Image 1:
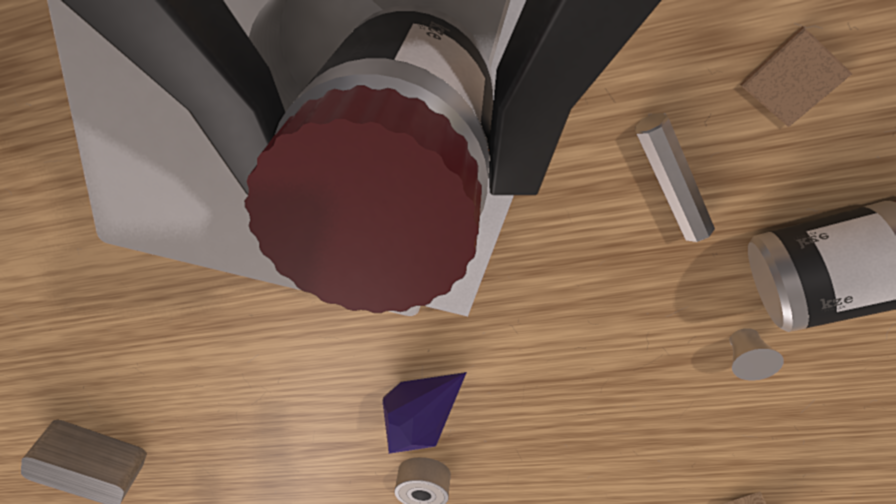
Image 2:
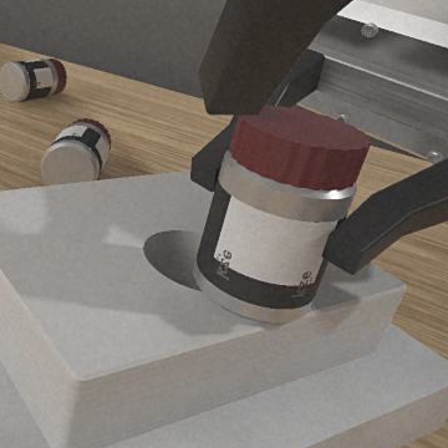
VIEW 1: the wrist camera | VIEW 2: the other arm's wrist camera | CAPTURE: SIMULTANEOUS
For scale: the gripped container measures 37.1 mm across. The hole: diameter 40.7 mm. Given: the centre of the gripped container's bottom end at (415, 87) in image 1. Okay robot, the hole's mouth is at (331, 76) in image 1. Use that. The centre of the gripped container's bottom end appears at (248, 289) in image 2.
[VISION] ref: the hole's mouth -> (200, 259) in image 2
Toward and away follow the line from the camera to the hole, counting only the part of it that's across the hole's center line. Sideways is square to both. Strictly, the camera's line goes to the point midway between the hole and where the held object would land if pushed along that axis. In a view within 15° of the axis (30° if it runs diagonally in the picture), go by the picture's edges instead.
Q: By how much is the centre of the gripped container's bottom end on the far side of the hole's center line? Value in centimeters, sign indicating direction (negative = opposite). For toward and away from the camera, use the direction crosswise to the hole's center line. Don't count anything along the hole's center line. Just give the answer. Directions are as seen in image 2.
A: -1.0
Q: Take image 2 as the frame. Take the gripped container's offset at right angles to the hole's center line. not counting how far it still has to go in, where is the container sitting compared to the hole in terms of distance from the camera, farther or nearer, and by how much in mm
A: nearer, 10 mm
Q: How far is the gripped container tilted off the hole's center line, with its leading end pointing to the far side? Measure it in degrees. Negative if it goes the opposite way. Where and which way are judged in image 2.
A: 1
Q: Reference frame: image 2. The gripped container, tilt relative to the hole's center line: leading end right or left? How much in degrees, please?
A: 0°
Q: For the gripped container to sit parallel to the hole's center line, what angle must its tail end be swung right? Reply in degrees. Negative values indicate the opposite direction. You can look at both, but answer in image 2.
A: 0
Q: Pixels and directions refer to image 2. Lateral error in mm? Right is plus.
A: 18 mm
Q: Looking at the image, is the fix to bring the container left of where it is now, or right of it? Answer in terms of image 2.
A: The fix is to bring it left.
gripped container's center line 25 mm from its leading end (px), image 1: (397, 133)
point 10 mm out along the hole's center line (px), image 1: (319, 91)
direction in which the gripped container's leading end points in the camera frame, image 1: [0.09, -0.62, 0.78]
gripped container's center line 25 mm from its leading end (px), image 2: (270, 225)
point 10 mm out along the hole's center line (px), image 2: (207, 235)
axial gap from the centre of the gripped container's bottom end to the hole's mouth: 0.0 cm
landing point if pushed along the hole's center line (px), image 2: (248, 290)
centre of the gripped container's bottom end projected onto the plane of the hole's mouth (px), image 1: (415, 86)
